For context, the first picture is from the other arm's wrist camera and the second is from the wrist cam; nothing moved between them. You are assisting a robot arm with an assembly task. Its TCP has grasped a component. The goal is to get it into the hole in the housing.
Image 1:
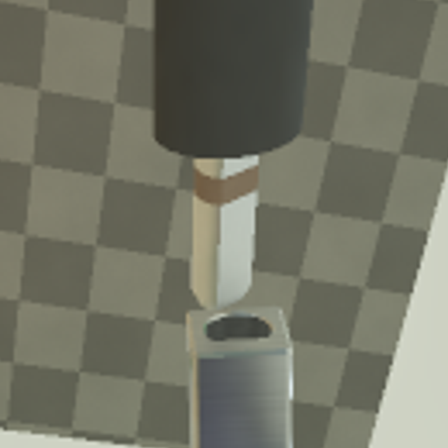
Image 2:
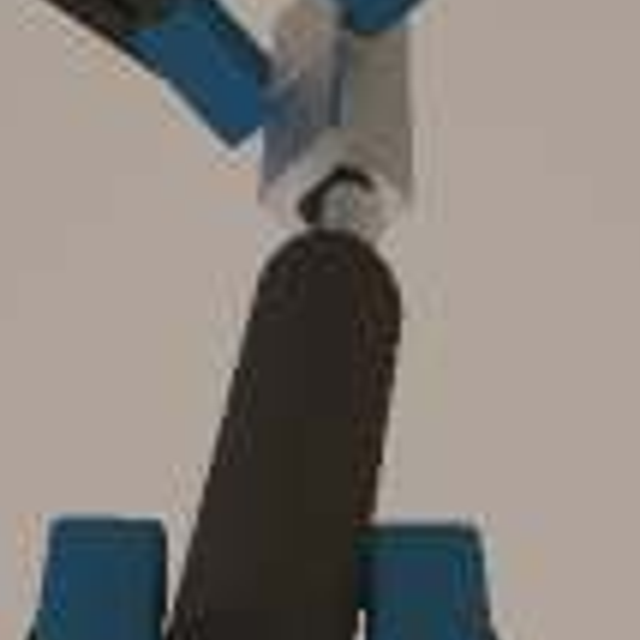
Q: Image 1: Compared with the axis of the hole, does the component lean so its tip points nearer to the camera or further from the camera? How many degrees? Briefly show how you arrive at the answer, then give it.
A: If it were straight, the component would be seen about 64° from end-on
It's seen about 60° from end-on
Its tail end leans 64 - 60 = 4° nearer to the camera, so its tip points further from the camera
Answer: further, 4°
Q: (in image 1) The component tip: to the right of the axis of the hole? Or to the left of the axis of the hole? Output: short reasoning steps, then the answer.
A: Tip at x=220, y=299, hole at x=238, y=328
Gap along the axis ≈ 3.2 mm
Pushed straight in, it lands at x=221, y=329
Its miss has a component of 16.9 px to the left
Scale that way ≈ 10.17 px/mm
Offset = 16.9 / 10.17 = 1.7 mm
Answer: left
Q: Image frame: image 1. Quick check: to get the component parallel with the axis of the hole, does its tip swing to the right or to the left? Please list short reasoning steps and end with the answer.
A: Tip at x=220, y=299
20 mm back along its center line: x=230, y=94
If it were straight, that would be at x=217, y=88
The difference has a component of 12.7 px to the right
At about 11.66 px/mm, that's 12.7 / 11.66 = 1.1 mm
Its tail end leans asin(1.1 / 20) = 3° that way, so its tip points to the left
Answer: right
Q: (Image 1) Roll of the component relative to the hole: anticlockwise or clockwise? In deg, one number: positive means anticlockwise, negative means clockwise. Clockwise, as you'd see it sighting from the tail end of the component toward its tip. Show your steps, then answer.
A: Across its tip, its midline runs from x=208, y=293 to x=233, y=306
Matched to the hole, that would run from x=219, y=290 to x=222, y=308
So it's rolled about 42° anticlockwise
Answer: +42
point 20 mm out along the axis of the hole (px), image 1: x=237, y=124
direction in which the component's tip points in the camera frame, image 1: [-0.05, 0.75, 0.65]
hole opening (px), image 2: x=336, y=201
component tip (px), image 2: x=349, y=207
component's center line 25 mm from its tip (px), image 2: x=316, y=371
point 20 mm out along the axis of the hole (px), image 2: x=332, y=330
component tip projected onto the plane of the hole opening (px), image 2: x=349, y=188
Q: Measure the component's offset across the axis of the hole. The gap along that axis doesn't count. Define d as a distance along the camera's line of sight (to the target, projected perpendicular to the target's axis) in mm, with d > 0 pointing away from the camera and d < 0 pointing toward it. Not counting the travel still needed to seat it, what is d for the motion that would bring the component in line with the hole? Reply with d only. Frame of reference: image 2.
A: 1.2
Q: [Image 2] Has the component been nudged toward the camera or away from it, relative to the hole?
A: Toward it
